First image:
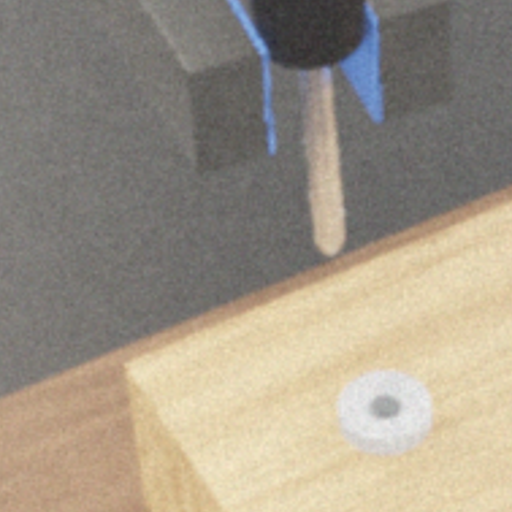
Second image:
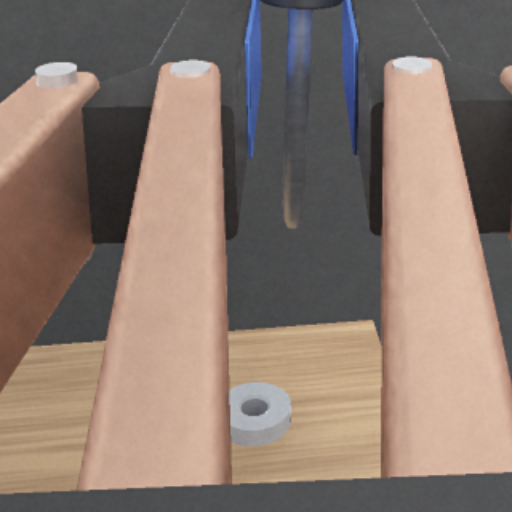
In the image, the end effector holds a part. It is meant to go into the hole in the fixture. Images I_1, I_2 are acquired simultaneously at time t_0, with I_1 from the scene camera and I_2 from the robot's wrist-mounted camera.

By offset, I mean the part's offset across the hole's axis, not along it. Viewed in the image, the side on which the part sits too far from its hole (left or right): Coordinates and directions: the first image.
Left
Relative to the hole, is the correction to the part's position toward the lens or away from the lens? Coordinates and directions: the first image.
Away from the lens
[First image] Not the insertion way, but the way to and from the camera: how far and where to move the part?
2.8 mm farther from the camera
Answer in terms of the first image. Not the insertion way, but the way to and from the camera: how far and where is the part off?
2.8 mm too close to the camera
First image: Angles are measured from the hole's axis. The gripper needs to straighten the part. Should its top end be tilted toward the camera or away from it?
away
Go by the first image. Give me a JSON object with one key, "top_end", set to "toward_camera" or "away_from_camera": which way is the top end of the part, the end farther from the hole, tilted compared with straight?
{"top_end": "toward_camera"}
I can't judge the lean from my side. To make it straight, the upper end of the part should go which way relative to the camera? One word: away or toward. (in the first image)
away
